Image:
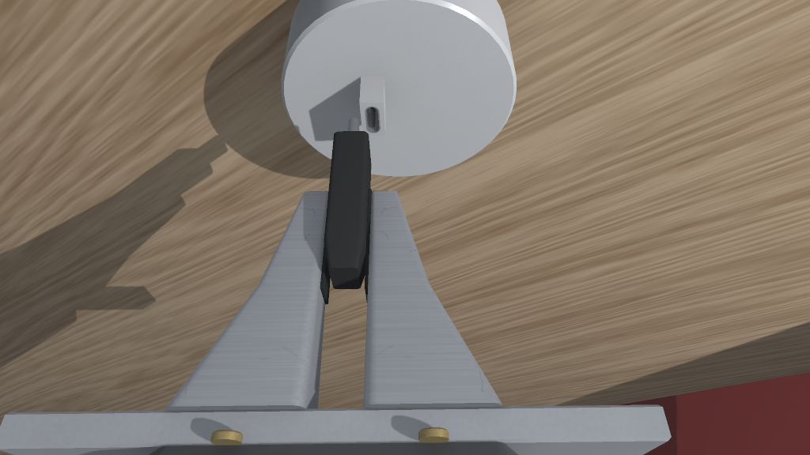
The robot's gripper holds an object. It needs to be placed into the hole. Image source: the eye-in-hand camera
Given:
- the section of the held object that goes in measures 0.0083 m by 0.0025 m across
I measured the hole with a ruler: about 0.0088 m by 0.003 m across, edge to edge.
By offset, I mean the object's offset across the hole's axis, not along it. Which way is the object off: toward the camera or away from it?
Away from the camera, 1.6 mm.

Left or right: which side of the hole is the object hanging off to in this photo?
left
